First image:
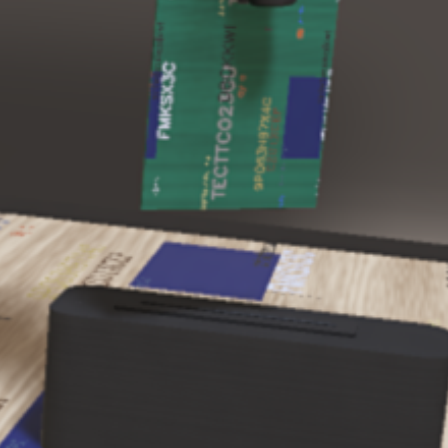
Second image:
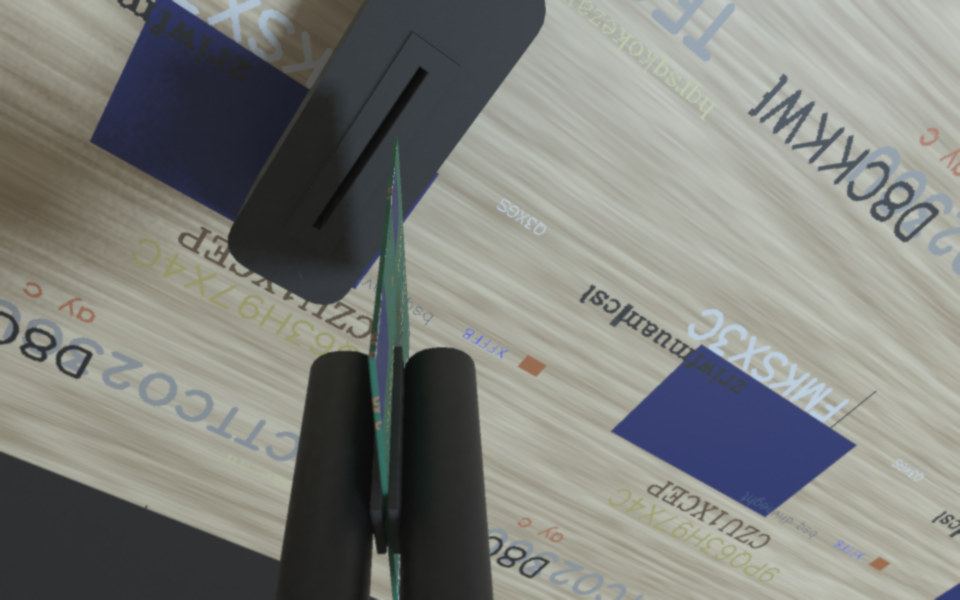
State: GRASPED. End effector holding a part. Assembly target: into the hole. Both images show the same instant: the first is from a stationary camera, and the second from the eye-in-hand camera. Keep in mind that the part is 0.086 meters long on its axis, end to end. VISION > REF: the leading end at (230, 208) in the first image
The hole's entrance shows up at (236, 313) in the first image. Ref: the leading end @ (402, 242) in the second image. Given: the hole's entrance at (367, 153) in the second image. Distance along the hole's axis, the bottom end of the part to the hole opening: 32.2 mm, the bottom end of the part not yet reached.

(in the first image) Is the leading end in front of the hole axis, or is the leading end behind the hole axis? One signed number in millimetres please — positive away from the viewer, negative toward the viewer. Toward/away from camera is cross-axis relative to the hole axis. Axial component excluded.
-14.4
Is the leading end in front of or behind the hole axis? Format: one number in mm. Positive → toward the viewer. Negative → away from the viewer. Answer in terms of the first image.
14.4
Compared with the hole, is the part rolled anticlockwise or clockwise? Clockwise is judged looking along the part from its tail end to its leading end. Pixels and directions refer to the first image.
anticlockwise
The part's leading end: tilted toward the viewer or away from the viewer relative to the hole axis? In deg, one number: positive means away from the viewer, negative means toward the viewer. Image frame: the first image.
0.0
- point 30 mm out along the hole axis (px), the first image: (246, 208)
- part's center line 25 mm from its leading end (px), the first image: (239, 115)
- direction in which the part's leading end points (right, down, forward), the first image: [-0.08, 0.95, 0.30]
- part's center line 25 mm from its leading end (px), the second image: (399, 293)
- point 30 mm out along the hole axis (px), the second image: (358, 197)
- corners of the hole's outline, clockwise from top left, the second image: (419, 66), (427, 72), (320, 231), (312, 226)
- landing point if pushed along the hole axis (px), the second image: (405, 190)
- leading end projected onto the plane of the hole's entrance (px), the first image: (219, 324)
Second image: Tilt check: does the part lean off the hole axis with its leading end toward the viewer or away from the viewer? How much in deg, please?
0.0°
